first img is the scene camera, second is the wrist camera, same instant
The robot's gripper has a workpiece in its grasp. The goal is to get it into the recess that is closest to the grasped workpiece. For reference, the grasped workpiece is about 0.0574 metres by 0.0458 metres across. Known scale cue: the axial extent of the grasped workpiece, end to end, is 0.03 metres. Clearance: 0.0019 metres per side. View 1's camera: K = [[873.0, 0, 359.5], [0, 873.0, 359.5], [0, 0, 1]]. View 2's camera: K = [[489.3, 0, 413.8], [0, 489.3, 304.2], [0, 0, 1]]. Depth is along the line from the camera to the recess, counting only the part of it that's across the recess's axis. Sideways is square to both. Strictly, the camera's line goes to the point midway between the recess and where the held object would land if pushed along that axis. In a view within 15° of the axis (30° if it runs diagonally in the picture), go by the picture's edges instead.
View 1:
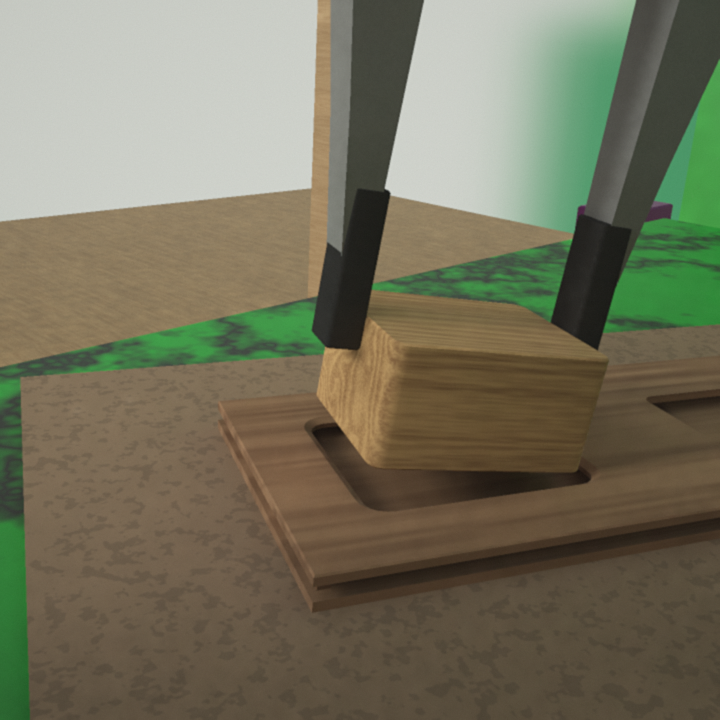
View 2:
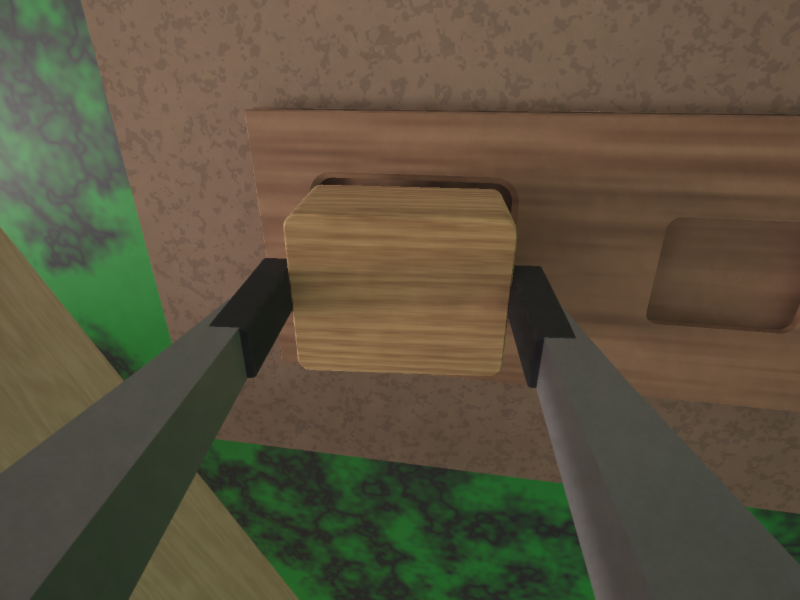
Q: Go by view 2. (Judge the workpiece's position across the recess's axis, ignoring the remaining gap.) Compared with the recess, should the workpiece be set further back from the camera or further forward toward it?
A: Further back
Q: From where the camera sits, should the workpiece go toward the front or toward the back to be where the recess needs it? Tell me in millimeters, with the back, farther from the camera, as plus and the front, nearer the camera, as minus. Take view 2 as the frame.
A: +0.7 mm
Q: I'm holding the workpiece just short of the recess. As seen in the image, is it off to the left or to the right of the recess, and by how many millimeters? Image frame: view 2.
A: To the left, 1.5 mm
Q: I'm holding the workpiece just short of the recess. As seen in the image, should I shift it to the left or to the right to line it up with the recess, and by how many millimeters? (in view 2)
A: To the right, 1.5 mm
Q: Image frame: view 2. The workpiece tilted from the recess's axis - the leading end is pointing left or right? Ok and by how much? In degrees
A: 7° left
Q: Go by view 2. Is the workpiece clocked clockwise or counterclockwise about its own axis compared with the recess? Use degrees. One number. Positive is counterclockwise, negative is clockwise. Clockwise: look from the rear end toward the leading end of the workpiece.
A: -1
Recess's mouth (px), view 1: (446, 447)
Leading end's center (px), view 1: (442, 431)
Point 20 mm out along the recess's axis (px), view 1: (453, 376)
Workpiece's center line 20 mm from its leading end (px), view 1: (459, 359)
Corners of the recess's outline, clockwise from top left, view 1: (306, 421), (502, 401), (601, 477), (371, 510)
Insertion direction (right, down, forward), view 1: [-0.05, 0.94, 0.34]
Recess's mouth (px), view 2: (411, 257)
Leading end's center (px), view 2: (405, 258)
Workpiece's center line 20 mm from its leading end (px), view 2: (401, 285)
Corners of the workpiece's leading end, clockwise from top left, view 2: (309, 184), (503, 189), (490, 324), (320, 319)
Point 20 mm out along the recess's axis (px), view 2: (398, 282)
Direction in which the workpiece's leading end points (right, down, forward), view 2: [0.04, -0.46, 0.89]
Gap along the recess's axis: 4.2 mm
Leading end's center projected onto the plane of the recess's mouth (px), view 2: (408, 254)
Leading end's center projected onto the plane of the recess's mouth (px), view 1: (440, 446)
